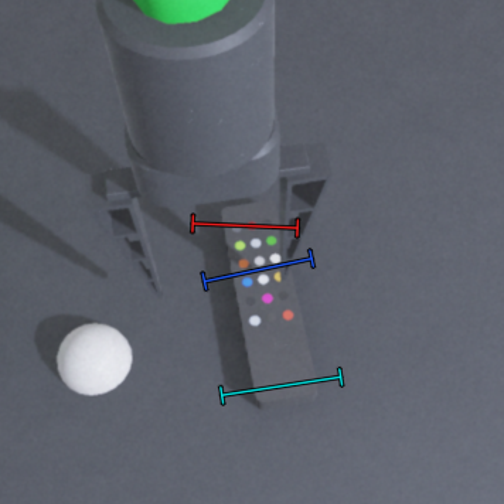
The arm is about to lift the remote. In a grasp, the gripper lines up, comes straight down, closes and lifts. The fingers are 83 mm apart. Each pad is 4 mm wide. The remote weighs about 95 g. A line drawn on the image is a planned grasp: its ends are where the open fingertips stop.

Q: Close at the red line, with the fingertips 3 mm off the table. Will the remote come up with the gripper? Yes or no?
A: Yes
